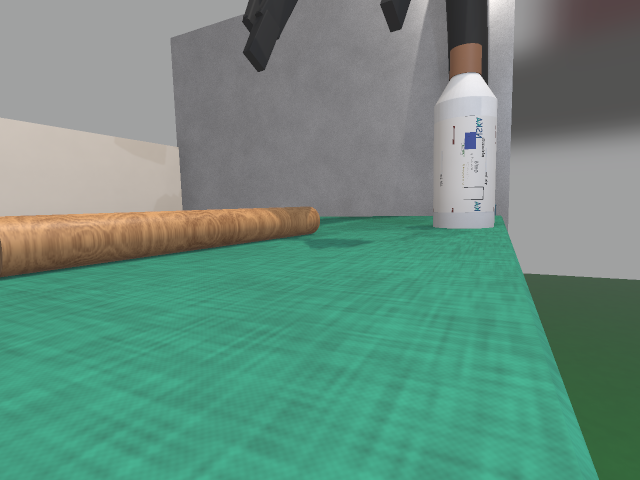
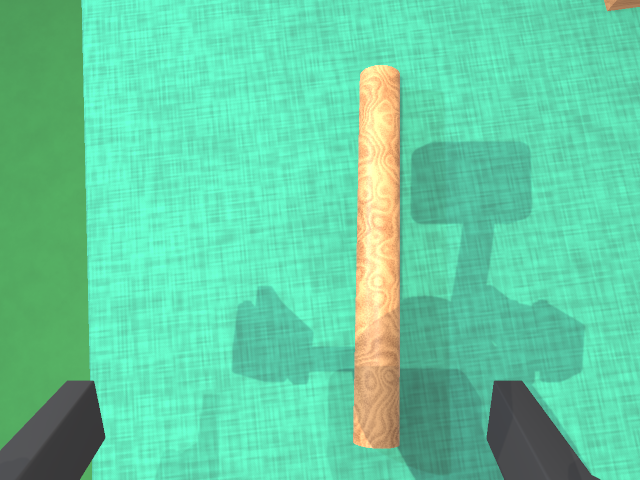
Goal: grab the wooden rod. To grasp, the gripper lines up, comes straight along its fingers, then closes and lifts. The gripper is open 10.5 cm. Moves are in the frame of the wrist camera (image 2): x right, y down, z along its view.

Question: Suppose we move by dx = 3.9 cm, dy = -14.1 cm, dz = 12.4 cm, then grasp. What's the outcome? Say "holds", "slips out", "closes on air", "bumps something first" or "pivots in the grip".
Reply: closes on air

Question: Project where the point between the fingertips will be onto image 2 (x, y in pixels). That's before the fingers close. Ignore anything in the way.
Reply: (379, 61)

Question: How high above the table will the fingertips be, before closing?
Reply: 4.1 cm
